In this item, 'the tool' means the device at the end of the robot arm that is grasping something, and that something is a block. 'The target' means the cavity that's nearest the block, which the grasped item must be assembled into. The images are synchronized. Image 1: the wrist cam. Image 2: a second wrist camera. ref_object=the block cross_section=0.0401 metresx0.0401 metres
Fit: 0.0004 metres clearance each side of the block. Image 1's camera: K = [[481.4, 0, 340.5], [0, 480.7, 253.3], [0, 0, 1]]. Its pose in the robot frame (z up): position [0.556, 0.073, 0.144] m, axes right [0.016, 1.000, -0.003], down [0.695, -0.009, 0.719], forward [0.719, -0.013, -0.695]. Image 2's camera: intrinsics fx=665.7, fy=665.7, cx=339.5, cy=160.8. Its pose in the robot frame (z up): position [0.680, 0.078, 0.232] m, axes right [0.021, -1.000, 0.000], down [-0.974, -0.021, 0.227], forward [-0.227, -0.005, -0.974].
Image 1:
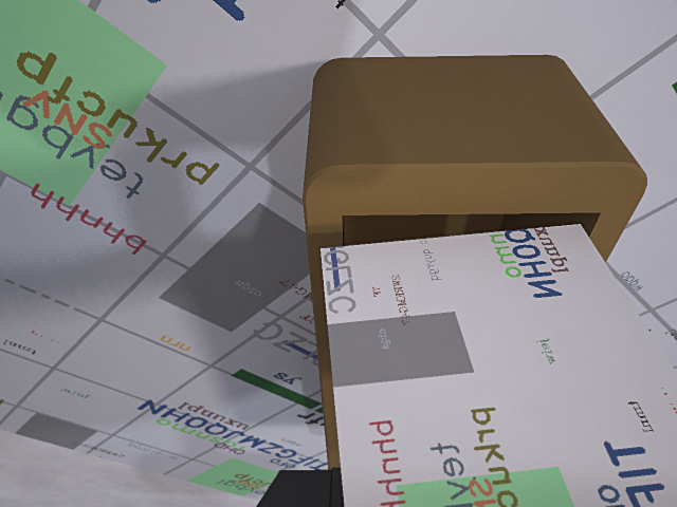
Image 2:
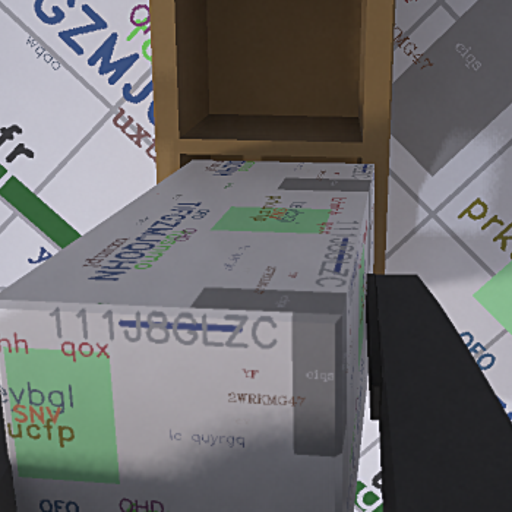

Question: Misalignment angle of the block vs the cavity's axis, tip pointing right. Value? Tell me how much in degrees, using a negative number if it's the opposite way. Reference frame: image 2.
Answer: 6
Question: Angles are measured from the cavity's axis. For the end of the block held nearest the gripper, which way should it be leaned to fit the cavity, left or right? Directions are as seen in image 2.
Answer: right
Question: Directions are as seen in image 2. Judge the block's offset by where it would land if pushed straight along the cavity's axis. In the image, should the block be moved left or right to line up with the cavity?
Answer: Left
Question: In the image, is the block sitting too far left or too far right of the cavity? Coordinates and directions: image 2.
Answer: Right
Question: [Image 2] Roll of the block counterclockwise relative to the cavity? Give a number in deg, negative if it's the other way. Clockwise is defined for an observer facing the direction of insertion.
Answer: 1
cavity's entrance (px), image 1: [451, 295]
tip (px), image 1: [436, 311]
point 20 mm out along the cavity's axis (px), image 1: [471, 392]
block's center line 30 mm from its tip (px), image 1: [486, 482]
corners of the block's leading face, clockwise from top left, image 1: [325, 248], [572, 224], [515, 356], [336, 375]
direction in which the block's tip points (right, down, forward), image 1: [-0.10, -0.72, 0.69]
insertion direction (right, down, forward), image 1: [0.00, -0.72, 0.69]
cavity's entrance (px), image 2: [271, 242]
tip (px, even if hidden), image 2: [284, 248]
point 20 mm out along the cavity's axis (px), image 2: [261, 276]
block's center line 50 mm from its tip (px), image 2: [226, 360]
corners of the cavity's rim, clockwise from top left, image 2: [179, 153], [362, 157], [357, 325], [185, 321]
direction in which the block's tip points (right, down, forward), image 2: [0.10, -0.22, 0.97]
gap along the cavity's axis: 4 mm
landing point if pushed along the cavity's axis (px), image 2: [285, 242]
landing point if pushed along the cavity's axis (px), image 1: [433, 295]
